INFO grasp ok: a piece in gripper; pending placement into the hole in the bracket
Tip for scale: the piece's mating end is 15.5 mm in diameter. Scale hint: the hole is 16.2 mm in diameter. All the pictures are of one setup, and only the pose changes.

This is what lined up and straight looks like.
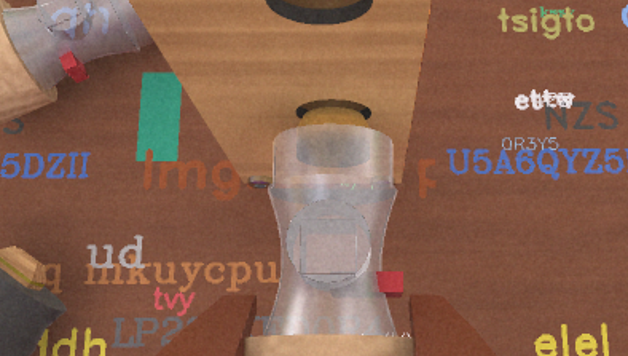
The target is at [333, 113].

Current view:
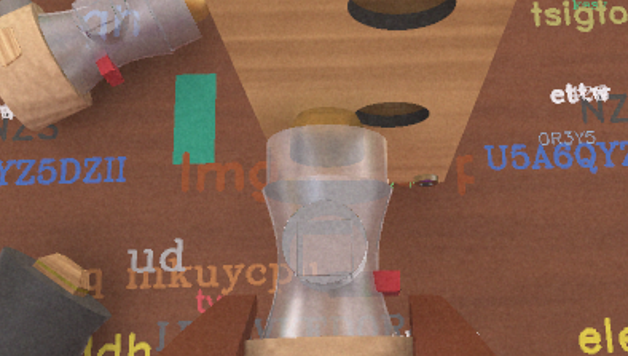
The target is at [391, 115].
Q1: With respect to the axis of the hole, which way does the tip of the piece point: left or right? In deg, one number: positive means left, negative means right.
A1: 0

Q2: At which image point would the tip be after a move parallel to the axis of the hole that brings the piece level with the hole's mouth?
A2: [326, 116]

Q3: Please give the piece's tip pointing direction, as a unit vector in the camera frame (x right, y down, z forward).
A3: [-0.02, -0.97, 0.24]

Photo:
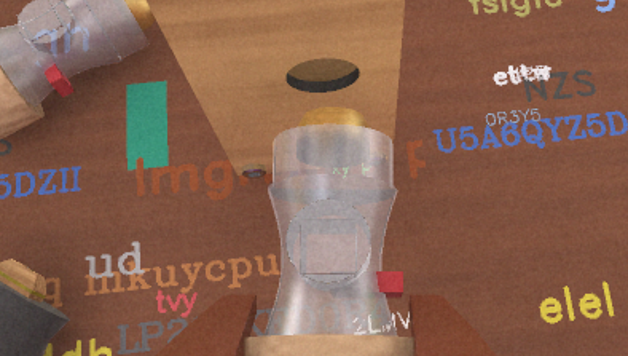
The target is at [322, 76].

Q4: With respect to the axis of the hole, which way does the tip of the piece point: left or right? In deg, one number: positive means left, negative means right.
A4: -6

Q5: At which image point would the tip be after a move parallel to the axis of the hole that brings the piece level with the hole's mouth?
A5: [329, 73]

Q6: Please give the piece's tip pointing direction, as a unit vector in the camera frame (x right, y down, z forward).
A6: [0.00, -0.97, 0.26]

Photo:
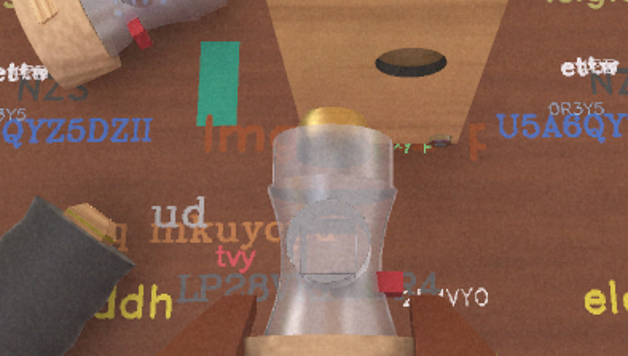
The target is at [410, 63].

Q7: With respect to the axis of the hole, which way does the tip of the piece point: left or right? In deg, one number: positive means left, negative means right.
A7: 0

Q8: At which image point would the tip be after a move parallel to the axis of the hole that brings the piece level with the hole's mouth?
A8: [334, 53]

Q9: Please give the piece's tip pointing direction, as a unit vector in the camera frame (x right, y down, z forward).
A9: [0.00, -0.97, 0.26]

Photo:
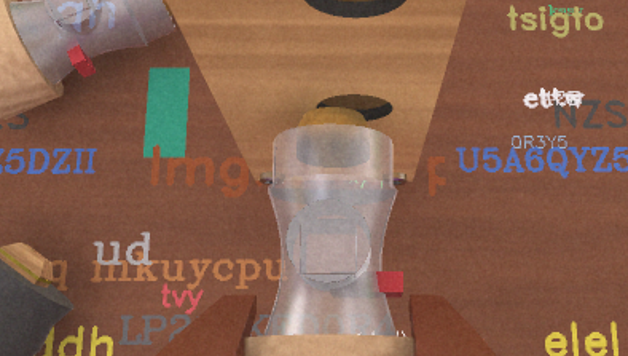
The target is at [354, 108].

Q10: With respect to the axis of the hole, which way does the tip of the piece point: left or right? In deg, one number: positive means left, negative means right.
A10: 0

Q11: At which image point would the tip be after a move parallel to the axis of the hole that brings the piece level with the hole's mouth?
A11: [333, 110]

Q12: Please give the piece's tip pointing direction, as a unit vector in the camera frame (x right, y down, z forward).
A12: [0.00, -0.97, 0.26]
